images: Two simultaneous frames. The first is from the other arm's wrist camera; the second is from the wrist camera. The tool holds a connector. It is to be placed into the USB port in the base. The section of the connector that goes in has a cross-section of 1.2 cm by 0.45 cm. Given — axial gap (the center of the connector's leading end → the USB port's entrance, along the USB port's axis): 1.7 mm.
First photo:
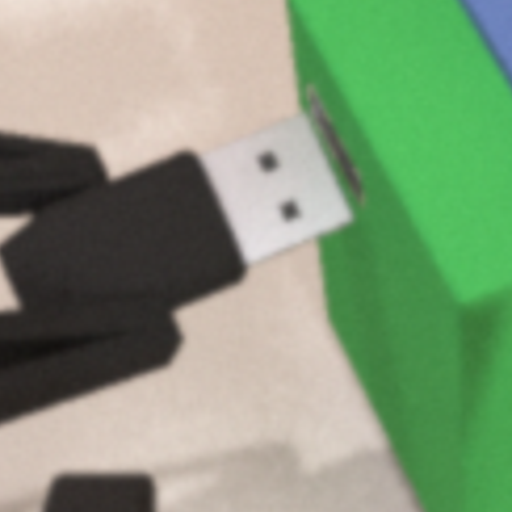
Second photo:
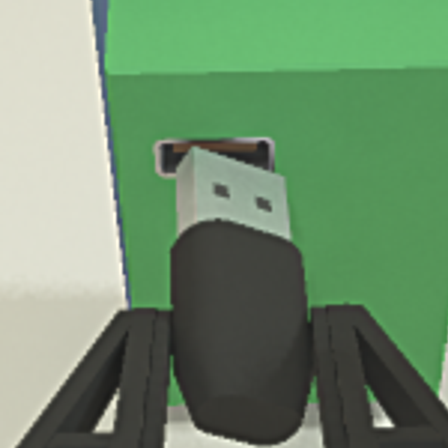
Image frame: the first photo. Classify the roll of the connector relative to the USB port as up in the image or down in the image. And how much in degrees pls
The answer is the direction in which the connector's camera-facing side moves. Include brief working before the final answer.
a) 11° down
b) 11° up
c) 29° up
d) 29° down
Across its tip, its midline runs from (303, 113) to (351, 222)
Matched to the USB port, that would run from (302, 125) to (353, 211)
So it's rolled about 29° down in the image
=> d

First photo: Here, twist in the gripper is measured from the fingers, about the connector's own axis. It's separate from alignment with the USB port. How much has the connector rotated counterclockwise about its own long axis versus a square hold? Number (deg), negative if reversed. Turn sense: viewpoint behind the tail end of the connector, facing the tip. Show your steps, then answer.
Across its tip, its midline runs from (303, 113) to (351, 222)
Square in the fingers, that would run from (302, 125) to (353, 211)
So it's rolled about 29° clockwise
=> -29

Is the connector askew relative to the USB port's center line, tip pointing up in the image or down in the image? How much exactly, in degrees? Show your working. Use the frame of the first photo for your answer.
Tip at (327, 168)
30 mm back along its center line: (51, 284)
If it were straight, that would be at (47, 276)
The difference has a component of 8.8 px down in the image
At about 10.21 px/mm, that's 8.8 / 10.21 = 0.9 mm
Its tail end leans asin(0.9 / 30) = 2° that way, so its tip points up in the image
=> up, 2°
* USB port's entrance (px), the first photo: (335, 145)
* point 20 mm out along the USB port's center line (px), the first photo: (151, 216)
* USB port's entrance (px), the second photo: (215, 157)
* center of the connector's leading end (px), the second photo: (230, 172)
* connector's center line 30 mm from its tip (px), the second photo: (245, 391)
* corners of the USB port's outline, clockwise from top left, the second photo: (158, 142), (270, 140), (270, 171), (161, 173)
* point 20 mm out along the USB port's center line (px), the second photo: (215, 295)
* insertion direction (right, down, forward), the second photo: [0.00, -0.75, 0.66]
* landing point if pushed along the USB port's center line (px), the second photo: (230, 161)
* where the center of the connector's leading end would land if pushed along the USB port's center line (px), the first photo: (342, 162)

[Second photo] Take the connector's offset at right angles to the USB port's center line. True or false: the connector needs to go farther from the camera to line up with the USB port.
False

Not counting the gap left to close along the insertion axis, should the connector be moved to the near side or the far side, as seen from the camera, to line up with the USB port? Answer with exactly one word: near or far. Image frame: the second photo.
near
